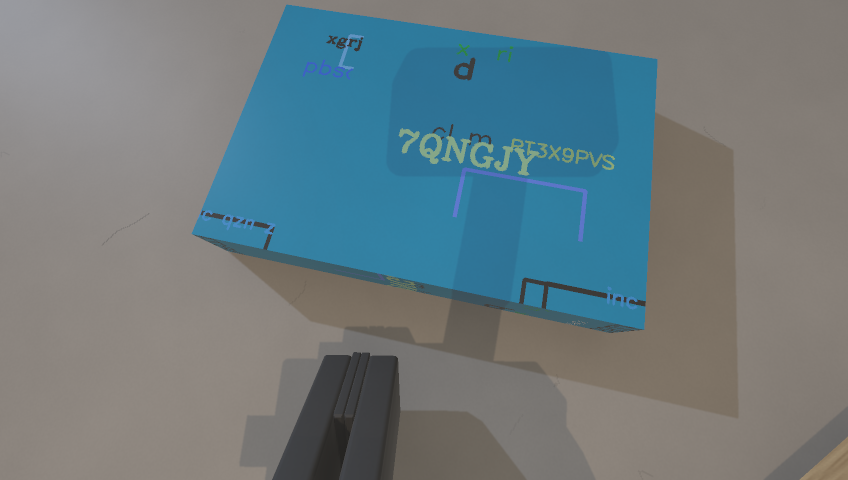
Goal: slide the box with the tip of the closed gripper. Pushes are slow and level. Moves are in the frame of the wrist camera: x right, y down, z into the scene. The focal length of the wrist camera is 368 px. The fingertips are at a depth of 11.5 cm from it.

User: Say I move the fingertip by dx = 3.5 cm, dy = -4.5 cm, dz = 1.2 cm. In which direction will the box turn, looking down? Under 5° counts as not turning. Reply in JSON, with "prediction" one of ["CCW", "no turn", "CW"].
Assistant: {"prediction": "CCW"}

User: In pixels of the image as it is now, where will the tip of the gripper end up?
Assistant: (470, 236)

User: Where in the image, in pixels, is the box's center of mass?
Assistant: (437, 157)
